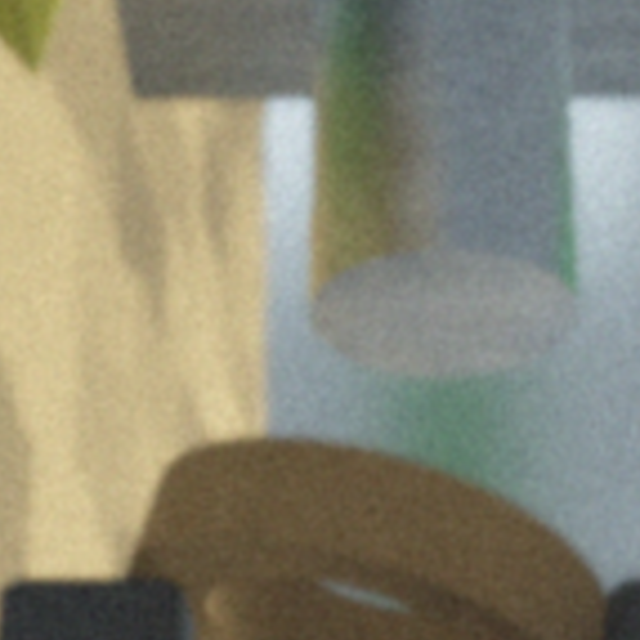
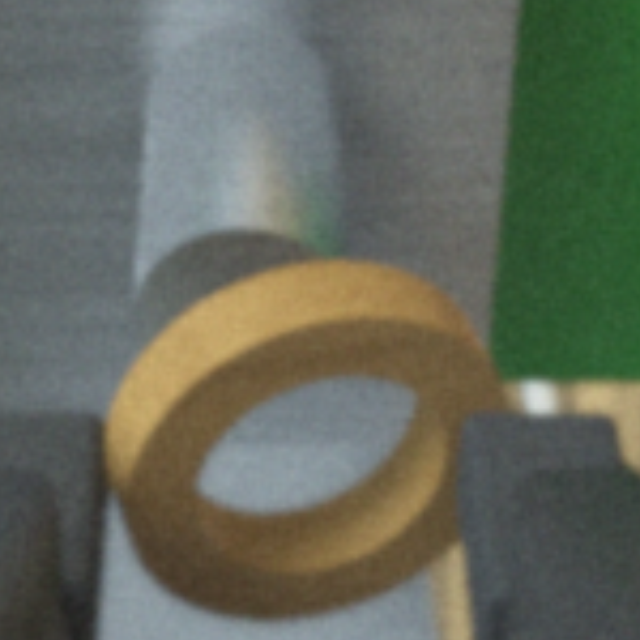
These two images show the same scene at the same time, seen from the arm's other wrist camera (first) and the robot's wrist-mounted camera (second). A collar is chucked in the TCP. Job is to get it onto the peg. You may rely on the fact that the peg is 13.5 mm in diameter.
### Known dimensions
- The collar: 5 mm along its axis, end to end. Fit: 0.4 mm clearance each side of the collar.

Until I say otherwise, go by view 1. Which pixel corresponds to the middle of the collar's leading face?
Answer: (381, 549)
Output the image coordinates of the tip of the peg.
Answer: (443, 316)
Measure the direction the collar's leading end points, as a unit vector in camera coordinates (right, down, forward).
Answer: [0.27, -0.85, 0.45]
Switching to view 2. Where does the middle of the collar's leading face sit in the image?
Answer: (295, 417)
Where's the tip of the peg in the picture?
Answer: (243, 317)
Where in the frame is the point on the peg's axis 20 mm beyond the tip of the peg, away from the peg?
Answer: (241, 543)
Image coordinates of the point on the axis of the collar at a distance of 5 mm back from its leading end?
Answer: (321, 476)
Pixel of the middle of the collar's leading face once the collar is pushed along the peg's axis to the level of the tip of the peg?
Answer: (293, 293)
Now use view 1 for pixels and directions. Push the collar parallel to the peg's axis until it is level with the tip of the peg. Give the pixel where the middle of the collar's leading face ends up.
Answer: (382, 333)
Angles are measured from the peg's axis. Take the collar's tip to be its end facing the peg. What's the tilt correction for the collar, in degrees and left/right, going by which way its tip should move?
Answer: 16° left
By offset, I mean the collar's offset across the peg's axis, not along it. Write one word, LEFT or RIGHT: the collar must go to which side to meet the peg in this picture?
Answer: RIGHT
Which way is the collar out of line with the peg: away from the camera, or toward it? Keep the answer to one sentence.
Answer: It is out of line away from the camera.
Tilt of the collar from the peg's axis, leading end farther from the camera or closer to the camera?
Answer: farther
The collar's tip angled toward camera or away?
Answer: away
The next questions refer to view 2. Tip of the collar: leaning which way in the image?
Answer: Left
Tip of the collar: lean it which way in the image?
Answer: Right
